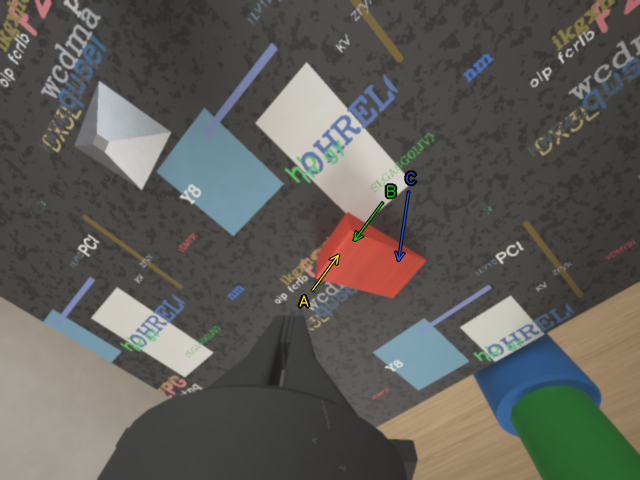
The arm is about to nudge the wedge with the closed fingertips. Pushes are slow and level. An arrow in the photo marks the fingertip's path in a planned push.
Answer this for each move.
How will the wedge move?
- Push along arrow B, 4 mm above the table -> It slides, and turns counterclockwise by about 35° (seen from above).
